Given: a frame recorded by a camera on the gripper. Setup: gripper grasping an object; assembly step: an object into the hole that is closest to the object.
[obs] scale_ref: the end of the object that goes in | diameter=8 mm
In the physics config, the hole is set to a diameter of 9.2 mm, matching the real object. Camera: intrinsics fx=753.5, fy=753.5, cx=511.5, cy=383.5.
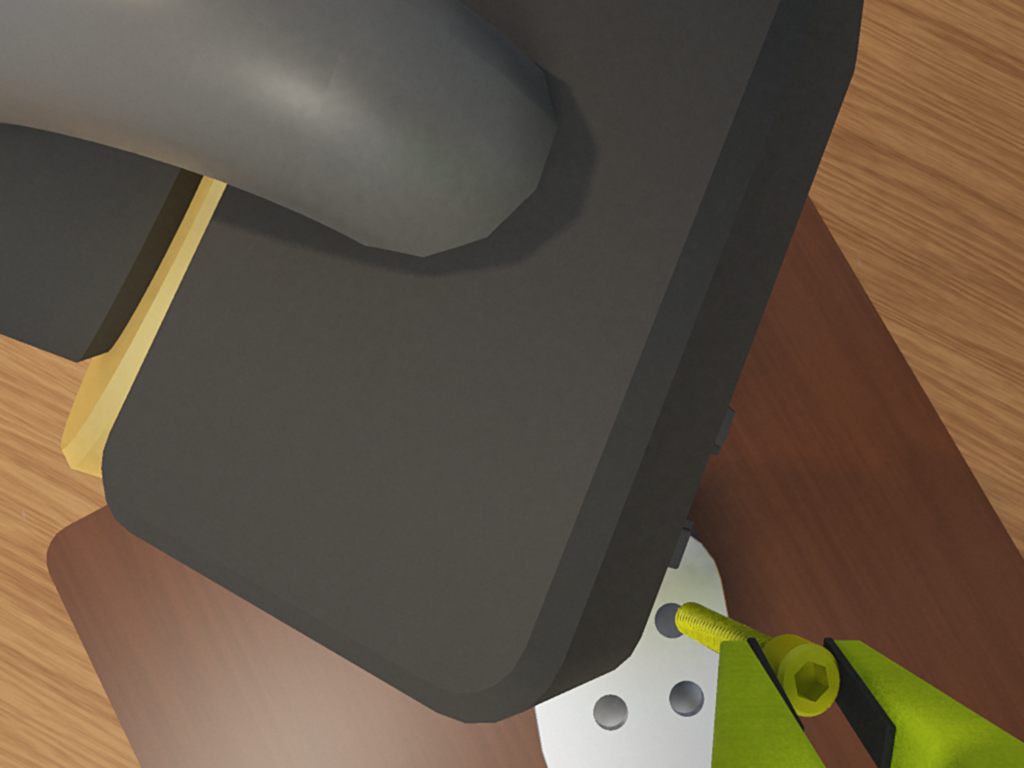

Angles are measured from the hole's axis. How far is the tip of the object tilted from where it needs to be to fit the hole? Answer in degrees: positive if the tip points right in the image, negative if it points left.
-12°
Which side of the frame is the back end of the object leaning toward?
Right
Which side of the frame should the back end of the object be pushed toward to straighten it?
Left
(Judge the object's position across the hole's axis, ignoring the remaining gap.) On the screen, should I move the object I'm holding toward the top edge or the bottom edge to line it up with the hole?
bottom
